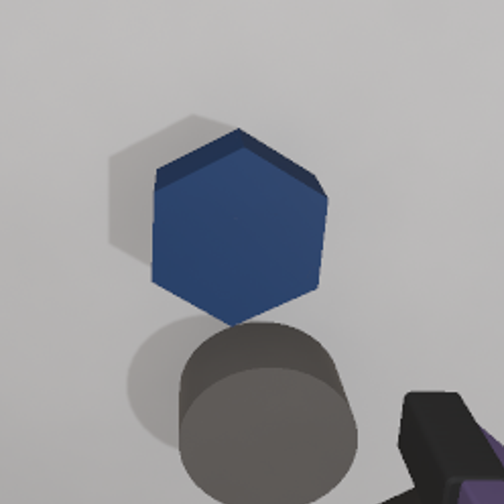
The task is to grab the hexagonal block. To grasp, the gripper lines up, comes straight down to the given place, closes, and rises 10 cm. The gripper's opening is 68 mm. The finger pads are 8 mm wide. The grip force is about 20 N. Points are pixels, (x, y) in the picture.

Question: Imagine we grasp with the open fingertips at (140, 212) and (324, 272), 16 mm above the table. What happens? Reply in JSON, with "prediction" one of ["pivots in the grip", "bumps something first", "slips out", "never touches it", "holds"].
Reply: {"prediction": "holds"}
